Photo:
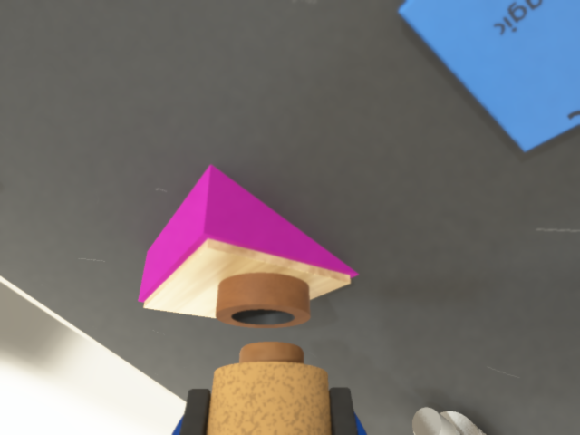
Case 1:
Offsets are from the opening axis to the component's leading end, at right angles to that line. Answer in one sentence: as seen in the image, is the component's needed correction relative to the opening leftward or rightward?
Its needed correction is leftward.
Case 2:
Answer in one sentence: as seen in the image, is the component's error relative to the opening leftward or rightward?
Its error is rightward.
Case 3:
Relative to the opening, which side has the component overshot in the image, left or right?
Right
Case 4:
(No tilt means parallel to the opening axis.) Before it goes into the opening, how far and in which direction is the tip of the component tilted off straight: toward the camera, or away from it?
5° away from the camera
